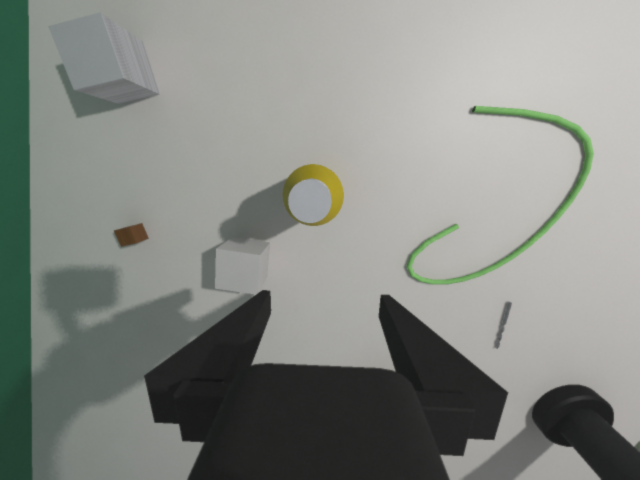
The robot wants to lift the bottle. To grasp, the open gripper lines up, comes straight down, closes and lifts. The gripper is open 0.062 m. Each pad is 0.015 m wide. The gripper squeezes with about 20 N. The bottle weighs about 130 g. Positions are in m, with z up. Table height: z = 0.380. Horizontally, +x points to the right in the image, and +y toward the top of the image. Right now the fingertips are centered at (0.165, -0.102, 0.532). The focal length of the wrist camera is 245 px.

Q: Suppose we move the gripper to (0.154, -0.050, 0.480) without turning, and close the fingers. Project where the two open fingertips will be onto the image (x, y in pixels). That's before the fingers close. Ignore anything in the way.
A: (268, 198) and (354, 200)

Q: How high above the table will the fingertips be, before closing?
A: 0.100 m

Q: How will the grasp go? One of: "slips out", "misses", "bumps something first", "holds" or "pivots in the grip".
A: holds

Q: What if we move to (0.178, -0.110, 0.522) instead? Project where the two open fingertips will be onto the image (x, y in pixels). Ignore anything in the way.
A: (296, 304) and (397, 308)

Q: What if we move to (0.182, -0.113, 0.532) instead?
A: (301, 318) and (408, 322)

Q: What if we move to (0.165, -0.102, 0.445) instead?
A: (292, 251) and (360, 254)

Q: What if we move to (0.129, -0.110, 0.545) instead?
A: (200, 325) and (315, 329)

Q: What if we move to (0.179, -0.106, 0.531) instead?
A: (295, 306) and (402, 310)

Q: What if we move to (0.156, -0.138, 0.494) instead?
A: (272, 317) and (353, 320)

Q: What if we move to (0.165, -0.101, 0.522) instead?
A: (274, 291) and (376, 295)

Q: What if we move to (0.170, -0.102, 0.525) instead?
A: (281, 294) and (385, 298)
